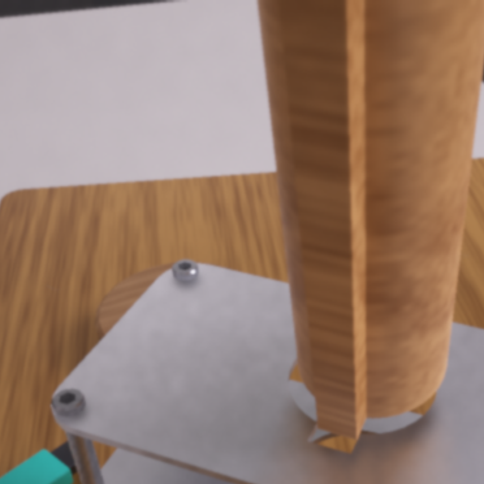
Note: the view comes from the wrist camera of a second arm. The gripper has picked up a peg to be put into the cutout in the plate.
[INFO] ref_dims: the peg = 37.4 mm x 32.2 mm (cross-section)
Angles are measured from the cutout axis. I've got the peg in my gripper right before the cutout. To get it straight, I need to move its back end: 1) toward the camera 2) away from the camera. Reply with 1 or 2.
2
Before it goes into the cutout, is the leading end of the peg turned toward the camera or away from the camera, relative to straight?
away
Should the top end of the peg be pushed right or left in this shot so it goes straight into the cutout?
Right.
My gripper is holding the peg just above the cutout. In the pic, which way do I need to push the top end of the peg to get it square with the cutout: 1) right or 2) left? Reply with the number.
1
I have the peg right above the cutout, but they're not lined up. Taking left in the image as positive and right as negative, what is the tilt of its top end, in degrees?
3°
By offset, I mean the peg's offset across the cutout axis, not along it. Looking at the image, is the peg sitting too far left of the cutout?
No
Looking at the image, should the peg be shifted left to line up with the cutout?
Yes
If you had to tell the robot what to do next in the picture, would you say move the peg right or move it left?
I'd say move it left.
